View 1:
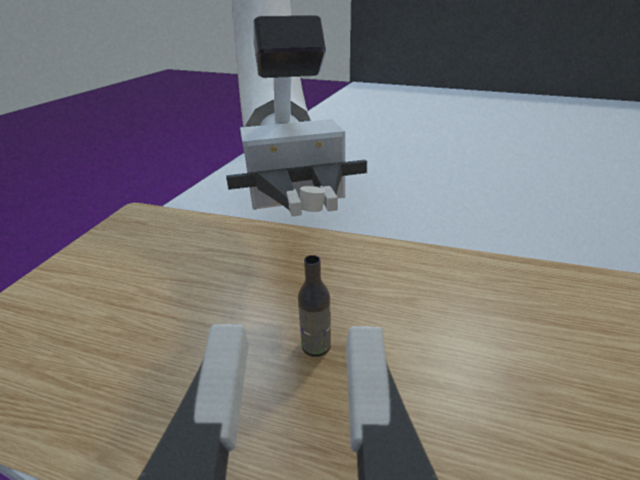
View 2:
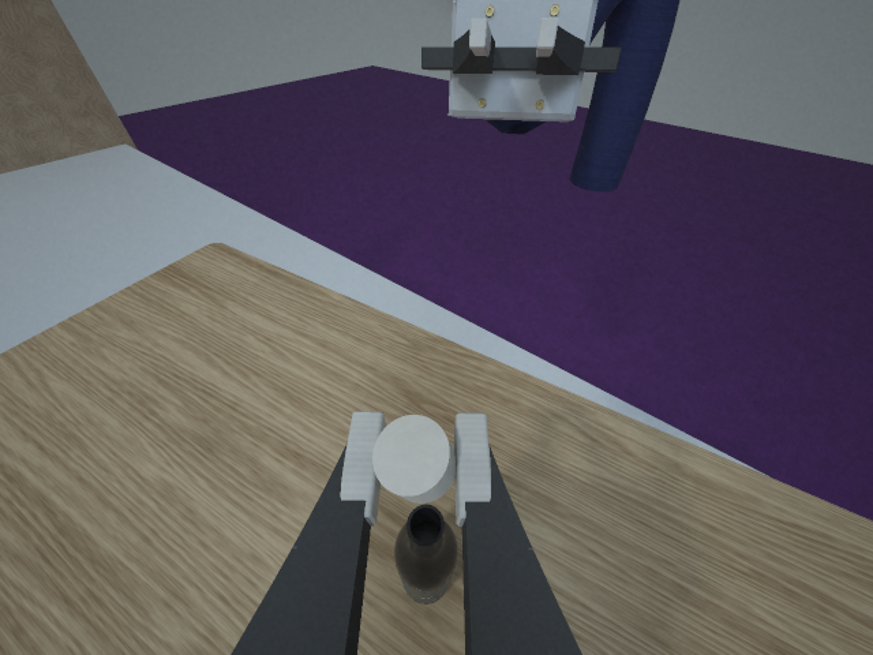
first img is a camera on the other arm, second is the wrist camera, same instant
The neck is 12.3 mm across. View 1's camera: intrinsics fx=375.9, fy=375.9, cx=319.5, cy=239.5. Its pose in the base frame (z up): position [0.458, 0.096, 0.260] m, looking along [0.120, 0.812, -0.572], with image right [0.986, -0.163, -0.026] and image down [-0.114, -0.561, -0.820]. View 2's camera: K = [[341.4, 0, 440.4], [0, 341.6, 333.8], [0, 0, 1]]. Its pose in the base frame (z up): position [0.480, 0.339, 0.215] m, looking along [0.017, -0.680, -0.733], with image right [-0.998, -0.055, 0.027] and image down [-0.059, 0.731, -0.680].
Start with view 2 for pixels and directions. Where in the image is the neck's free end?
(425, 524)
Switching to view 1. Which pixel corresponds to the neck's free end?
(312, 259)
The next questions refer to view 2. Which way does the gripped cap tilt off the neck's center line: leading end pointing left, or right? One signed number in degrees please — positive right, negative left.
10.4
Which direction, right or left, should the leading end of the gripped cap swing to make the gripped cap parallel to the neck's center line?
Left
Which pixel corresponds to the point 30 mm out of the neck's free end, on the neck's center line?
(424, 492)
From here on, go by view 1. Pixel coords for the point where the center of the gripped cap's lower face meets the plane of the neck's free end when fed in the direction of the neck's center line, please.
(313, 260)
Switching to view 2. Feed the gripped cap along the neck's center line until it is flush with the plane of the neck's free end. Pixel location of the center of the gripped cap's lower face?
(424, 519)
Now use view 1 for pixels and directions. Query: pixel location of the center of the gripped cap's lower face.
(310, 208)
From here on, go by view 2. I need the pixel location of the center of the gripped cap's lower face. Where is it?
(423, 465)
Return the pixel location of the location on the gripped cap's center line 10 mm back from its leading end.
(413, 456)
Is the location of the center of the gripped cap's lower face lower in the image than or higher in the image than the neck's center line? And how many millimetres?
Higher, 1.6 mm
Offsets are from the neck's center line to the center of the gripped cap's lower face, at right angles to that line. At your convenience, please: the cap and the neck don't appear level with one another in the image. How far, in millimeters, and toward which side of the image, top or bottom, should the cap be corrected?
Toward the bottom, 1.6 mm
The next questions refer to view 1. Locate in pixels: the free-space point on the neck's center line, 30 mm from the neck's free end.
(310, 224)
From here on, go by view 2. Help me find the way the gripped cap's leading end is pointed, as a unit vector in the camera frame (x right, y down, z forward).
[0.15, 0.52, 0.84]
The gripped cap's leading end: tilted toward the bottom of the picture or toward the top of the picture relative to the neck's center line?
Up
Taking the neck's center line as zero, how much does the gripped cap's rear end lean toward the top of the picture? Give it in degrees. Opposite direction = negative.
-10.8
